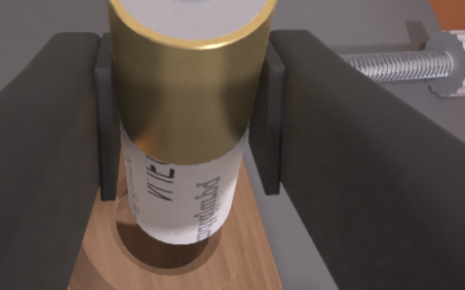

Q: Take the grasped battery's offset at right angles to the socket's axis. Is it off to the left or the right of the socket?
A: left
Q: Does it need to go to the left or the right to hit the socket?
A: right
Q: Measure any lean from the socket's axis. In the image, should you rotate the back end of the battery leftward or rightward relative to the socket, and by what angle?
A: Rightward, 16°
